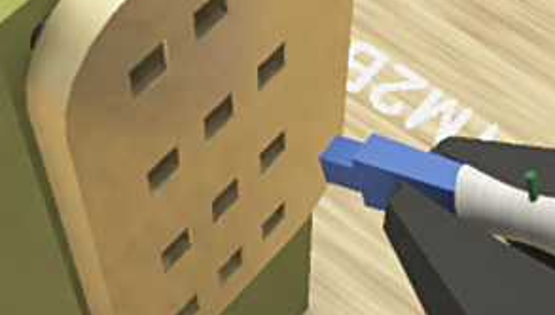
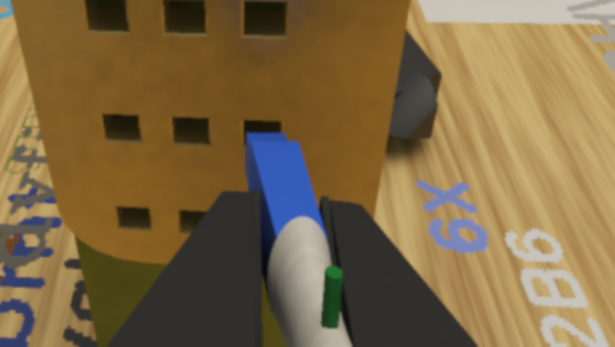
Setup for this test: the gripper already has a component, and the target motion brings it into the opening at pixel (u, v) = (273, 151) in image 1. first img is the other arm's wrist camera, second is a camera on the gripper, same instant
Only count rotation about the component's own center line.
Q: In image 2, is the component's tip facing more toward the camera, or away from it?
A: Away

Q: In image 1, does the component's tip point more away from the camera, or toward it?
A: Away
